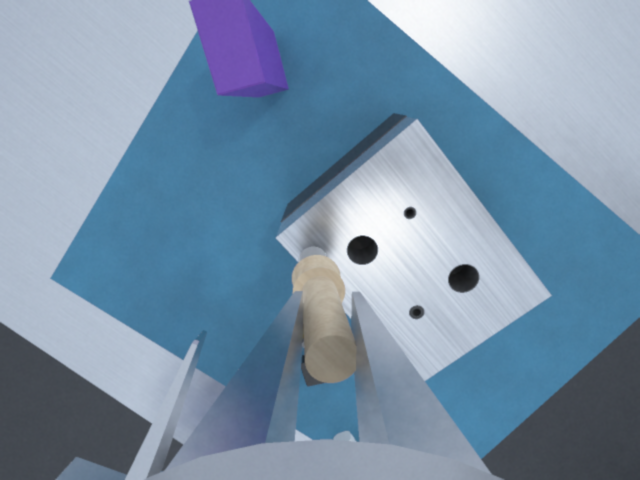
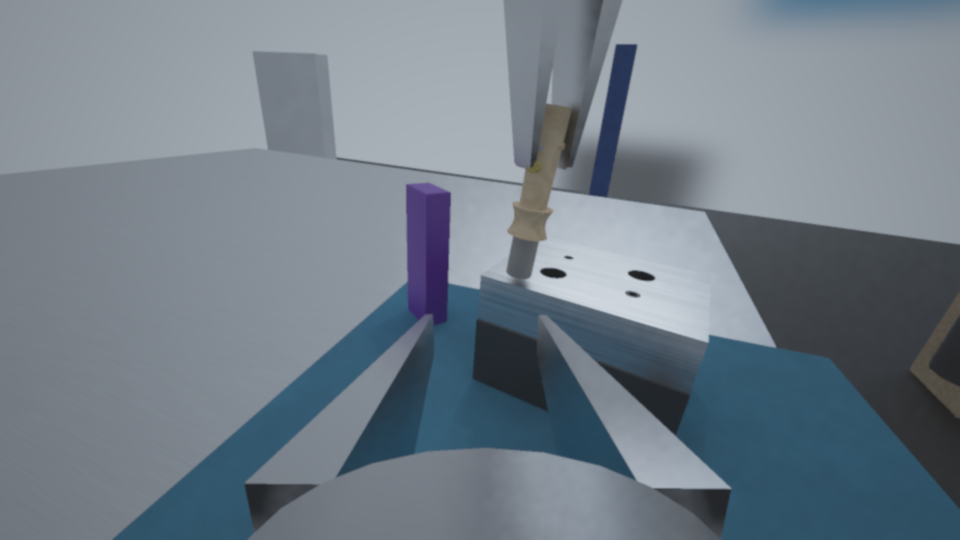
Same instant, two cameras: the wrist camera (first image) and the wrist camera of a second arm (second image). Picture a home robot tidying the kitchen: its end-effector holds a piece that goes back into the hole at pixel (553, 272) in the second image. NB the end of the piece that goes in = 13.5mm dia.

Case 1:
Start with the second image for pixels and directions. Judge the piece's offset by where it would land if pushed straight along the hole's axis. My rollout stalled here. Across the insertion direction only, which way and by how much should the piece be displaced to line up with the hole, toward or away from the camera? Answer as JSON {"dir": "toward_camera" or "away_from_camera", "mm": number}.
{"dir": "away_from_camera", "mm": 15}

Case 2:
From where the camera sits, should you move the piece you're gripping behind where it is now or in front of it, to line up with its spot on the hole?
Behind

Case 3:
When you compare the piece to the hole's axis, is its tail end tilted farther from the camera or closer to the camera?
Farther

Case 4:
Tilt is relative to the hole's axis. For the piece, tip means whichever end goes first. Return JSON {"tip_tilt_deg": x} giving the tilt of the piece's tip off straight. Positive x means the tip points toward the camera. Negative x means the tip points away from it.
{"tip_tilt_deg": 3}

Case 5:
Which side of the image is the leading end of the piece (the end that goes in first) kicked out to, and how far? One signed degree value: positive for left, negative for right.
5°

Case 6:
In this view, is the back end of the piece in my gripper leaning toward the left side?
No
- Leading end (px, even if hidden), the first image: [312, 259]
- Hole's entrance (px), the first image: [362, 250]
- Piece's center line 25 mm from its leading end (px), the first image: [317, 280]
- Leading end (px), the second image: [518, 274]
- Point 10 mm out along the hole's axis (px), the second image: [555, 256]
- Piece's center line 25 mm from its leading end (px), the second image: [528, 228]
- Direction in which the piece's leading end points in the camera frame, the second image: [-0.15, 0.91, 0.38]
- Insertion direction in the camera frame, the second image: [-0.06, 0.91, 0.41]
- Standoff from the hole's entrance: 3 mm
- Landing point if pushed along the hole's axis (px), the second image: [517, 279]
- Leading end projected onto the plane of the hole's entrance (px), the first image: [313, 257]

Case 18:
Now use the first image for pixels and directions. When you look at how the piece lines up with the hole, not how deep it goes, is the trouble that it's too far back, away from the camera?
Yes
